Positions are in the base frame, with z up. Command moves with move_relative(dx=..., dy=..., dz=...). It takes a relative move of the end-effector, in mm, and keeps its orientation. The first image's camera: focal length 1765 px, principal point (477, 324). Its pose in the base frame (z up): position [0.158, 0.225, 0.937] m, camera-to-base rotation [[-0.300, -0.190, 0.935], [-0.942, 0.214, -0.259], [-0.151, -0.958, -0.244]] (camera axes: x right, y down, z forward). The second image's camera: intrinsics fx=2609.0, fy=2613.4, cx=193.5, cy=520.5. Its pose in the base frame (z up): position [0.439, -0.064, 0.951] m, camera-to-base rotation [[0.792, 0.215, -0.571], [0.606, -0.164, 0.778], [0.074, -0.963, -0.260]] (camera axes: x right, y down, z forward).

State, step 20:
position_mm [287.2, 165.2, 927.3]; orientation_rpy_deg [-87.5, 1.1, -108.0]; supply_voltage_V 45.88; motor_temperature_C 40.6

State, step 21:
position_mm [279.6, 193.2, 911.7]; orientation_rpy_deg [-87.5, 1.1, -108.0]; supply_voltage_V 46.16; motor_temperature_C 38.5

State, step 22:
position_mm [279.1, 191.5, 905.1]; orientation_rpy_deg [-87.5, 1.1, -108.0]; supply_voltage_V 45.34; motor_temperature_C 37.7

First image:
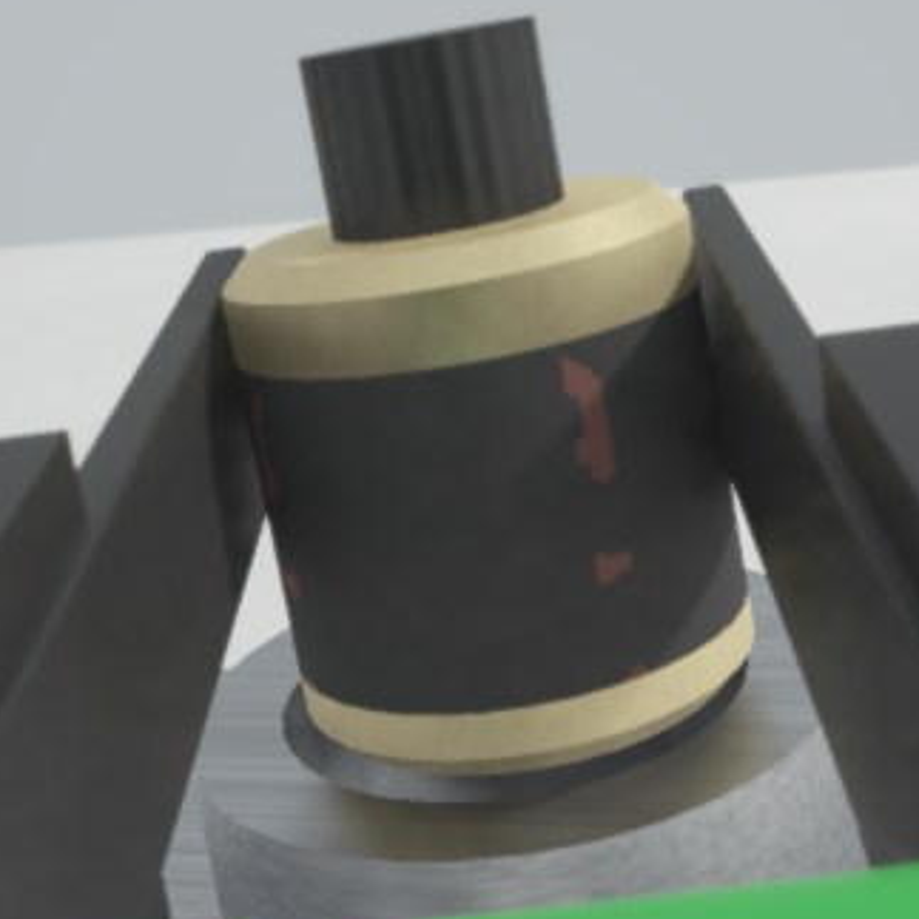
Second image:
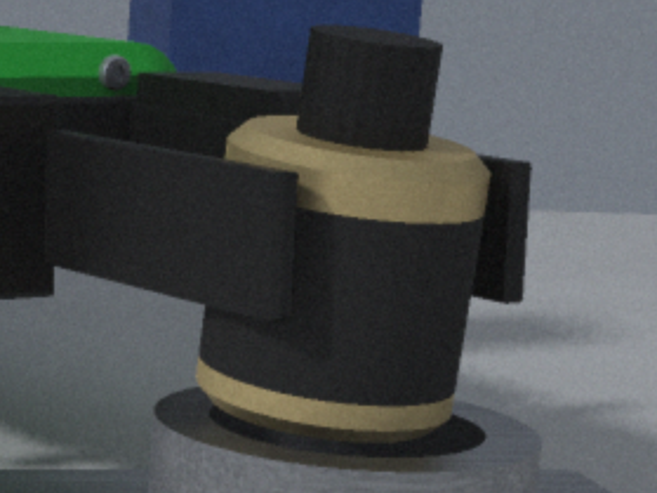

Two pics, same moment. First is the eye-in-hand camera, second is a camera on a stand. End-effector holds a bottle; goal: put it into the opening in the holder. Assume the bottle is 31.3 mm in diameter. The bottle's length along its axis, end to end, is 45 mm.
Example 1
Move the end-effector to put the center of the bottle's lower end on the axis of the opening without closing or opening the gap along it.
move_relative(dx=3.7, dy=0.4, dz=0.0)
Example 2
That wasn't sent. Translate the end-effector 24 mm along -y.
move_relative(dx=0.0, dy=-24.0, dz=0.0)
